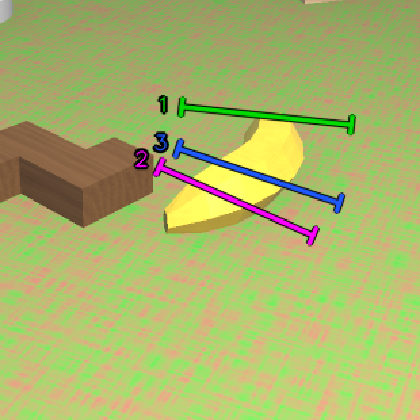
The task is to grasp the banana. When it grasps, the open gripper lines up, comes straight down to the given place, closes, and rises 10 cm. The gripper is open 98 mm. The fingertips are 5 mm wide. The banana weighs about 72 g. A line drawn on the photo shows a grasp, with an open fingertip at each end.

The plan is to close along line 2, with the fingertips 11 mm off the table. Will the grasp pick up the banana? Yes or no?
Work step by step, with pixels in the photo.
Open fingertips: (159, 167) and (312, 235)
Way in: clear.
The fingers overlap it by 18 mm from their tips.
Width at the pads: 32 mm
Once gripped, the pads press on it head-on.
Weight: about 72 g
Center of mass: (252, 167), 31 mm horizontally from the middle of where it's gripped
The pads can hold that.
Answer: Yes
